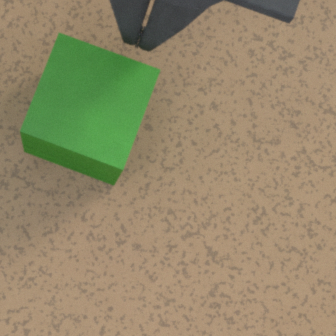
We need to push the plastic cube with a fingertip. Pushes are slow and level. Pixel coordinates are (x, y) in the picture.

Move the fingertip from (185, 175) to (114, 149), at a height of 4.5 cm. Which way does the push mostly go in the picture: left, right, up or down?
left

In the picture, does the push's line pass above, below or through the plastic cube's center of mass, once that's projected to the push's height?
Below it

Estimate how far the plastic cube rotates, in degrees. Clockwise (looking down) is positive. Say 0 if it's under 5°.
15
